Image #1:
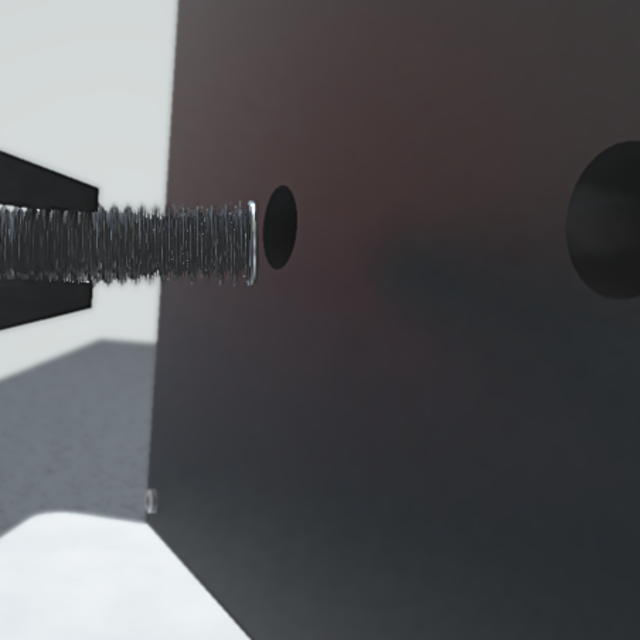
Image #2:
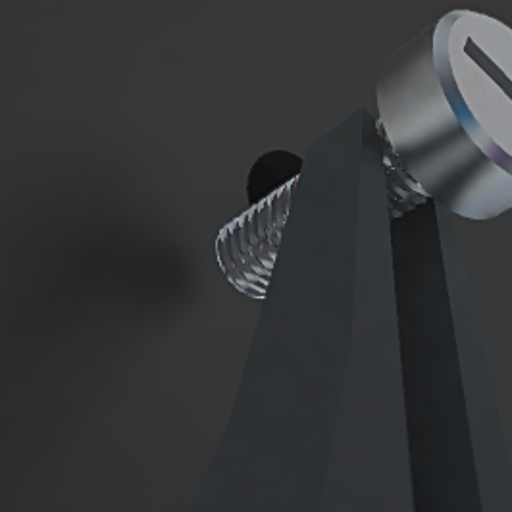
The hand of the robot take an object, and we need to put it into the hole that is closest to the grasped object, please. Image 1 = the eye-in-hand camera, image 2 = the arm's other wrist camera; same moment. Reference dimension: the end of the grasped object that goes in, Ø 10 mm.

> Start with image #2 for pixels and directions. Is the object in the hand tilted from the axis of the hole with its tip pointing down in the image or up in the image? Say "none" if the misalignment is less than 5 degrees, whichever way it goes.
down
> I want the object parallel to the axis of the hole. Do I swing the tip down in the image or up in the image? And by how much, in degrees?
14 degrees up
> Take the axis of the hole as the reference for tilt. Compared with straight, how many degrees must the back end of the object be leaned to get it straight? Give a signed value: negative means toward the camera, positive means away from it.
-13°
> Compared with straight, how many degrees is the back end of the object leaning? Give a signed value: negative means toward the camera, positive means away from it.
+13°
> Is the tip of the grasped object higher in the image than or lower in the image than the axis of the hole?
lower
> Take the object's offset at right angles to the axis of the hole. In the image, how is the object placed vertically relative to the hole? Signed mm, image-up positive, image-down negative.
-7 mm
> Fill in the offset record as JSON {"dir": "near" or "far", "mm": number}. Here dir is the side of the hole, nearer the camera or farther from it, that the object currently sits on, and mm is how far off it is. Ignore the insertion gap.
{"dir": "near", "mm": 15}
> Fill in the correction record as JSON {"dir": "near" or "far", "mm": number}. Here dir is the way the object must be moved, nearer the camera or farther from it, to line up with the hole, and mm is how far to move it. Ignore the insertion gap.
{"dir": "far", "mm": 15}
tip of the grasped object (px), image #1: (255, 242)
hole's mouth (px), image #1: (279, 227)
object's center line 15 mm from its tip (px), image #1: (123, 244)
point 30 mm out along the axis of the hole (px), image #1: (55, 211)
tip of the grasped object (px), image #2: (246, 261)
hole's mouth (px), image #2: (283, 192)
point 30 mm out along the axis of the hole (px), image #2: (439, 146)
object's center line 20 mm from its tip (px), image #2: (365, 184)
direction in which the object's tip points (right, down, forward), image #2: [-0.61, 0.44, 0.66]
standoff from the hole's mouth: 10 mm
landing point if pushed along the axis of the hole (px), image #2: (203, 271)
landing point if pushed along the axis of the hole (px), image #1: (333, 247)
